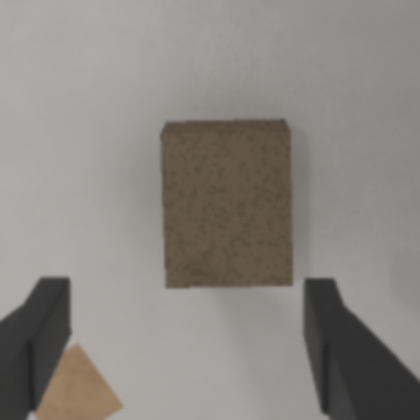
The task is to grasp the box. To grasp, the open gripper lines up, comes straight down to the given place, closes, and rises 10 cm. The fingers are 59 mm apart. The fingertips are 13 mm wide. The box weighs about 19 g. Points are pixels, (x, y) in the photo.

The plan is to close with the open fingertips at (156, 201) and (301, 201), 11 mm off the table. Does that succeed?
Yes.
